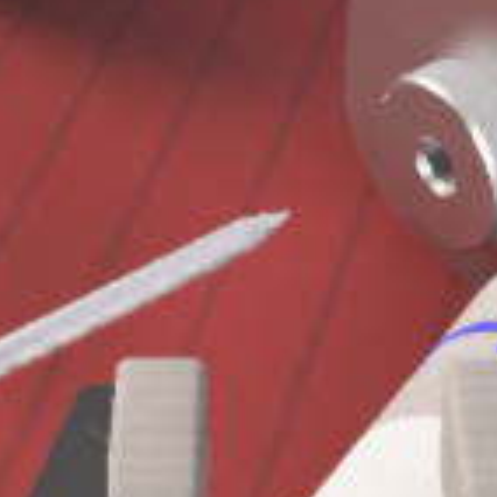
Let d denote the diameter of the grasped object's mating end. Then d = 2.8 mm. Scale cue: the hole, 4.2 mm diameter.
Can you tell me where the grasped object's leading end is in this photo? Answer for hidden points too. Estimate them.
(287, 213)
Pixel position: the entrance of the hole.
(435, 165)
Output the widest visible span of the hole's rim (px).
49 px
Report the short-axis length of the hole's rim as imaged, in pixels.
25 px
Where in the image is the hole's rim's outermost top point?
(424, 143)
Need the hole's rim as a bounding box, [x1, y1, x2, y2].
[420, 143, 451, 188]
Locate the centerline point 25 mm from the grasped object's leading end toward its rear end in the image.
(29, 344)
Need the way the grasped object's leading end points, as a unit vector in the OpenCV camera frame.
[0.82, -0.37, 0.44]
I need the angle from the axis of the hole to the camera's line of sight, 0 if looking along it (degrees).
59 degrees
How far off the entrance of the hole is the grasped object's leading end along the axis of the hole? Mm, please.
14.4 mm
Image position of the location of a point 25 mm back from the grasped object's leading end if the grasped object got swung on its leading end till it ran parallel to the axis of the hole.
(28, 336)
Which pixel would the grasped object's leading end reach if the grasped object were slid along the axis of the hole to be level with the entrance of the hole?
(421, 150)
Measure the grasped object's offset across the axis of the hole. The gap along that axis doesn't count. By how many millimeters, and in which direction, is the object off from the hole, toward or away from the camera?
1.0 mm away from the camera
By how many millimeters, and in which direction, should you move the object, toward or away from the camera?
1.0 mm toward the camera
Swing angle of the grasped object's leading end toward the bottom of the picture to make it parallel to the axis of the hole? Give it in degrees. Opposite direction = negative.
1
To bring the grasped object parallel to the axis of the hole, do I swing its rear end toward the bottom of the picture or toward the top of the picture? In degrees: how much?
Up, 1 degree
